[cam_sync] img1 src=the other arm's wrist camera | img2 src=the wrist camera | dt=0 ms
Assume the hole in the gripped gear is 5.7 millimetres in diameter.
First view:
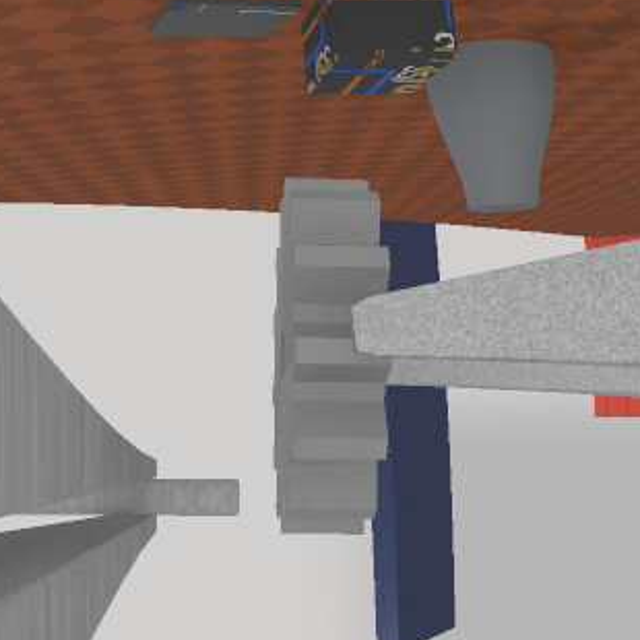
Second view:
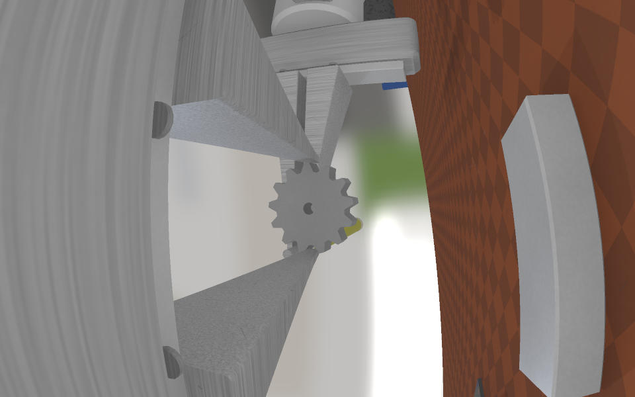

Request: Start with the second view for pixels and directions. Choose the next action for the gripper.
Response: Move the gripped gear 18.5 mm toward the bottom of the picture and 25.9 mm away from the viewer. Then slide it straight on.
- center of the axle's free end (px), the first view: x=238, y=497
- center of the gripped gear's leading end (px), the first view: x=282, y=355
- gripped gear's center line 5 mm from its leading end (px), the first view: x=323, y=356
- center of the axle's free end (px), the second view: x=286, y=254
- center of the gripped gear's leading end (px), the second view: x=316, y=207
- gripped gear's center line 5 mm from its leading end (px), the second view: x=312, y=208
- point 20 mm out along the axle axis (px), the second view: x=269, y=262
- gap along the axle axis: 4.6 mm
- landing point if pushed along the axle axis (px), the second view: x=319, y=207
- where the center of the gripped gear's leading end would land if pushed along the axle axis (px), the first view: x=244, y=355
